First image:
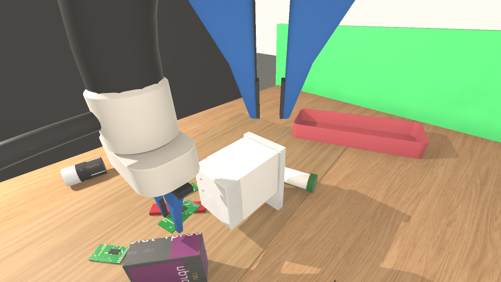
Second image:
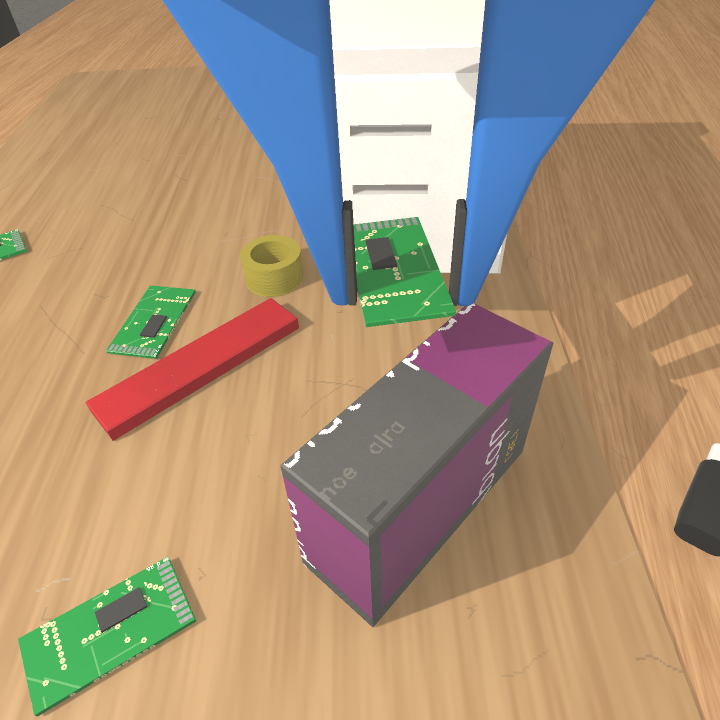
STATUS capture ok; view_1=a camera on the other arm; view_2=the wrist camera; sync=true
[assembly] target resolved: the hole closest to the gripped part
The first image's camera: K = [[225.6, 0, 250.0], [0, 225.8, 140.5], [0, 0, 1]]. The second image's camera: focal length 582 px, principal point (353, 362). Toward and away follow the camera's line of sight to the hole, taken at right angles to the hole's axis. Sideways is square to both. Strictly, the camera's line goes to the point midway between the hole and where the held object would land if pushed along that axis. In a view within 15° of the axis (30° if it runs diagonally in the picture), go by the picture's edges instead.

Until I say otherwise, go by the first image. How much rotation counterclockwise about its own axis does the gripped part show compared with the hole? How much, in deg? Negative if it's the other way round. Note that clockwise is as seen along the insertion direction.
1
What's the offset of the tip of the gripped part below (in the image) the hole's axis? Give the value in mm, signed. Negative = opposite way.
-1.5
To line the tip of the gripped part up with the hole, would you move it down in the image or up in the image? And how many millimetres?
1.5 mm down
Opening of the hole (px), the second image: (390, 189)
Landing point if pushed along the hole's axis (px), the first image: (206, 193)
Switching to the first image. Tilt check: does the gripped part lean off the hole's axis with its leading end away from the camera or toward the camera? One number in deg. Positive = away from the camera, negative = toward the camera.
8
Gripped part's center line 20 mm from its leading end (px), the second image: (393, 264)
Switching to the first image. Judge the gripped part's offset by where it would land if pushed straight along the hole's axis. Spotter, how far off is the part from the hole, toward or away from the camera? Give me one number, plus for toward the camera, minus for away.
-1.6 mm
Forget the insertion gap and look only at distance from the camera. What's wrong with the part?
Too far from the camera.
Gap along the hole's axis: 18.4 mm
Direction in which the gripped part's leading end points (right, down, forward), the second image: [-0.13, -0.70, 0.70]
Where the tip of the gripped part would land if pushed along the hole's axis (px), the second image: (383, 189)
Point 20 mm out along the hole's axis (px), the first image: (193, 204)
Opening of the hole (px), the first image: (207, 194)
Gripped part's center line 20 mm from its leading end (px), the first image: (180, 214)
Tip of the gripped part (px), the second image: (380, 223)
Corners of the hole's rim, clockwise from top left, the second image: (352, 184), (428, 184), (427, 194), (352, 194)
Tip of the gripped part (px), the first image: (193, 202)
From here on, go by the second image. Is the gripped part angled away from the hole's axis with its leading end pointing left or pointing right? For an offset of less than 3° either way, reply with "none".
Left
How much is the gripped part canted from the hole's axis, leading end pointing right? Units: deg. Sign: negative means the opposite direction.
-12
